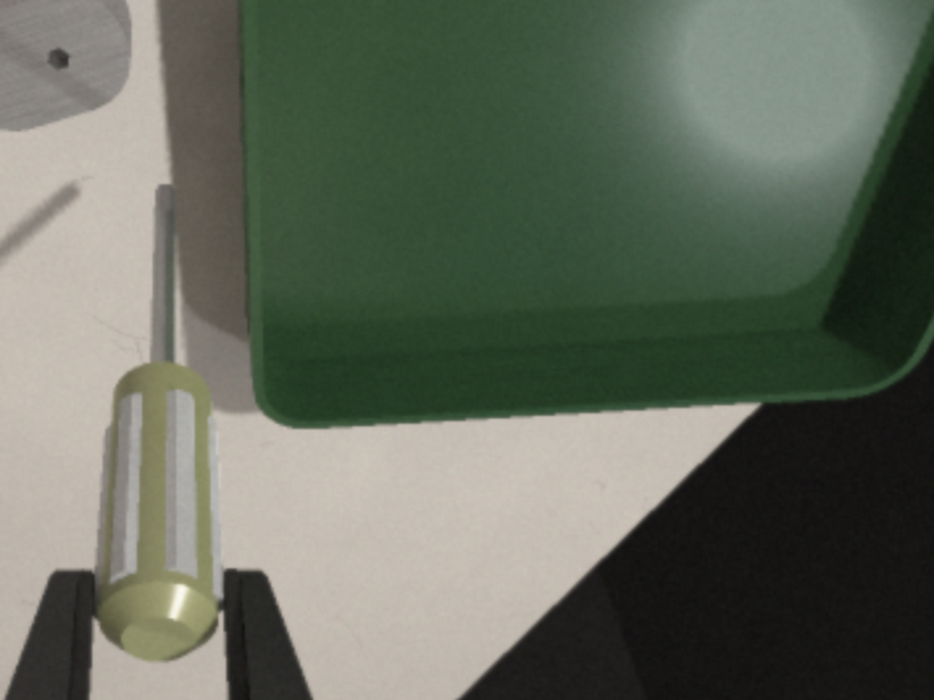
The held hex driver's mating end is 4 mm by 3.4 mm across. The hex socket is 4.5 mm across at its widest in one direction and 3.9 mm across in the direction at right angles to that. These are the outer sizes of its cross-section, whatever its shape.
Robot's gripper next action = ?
Turn the held hex driver 18° counterclockwise, as seen from its tail end. Shift the held hex driver 22.3 mm left and 16.2 mm to the near side. Then push it straight in.
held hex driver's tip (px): (165,191)
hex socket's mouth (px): (58,59)
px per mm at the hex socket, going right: 5.2
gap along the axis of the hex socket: 18.1 mm
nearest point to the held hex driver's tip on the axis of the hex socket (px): (52,102)
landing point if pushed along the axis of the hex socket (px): (164,145)
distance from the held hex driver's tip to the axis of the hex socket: 27.5 mm
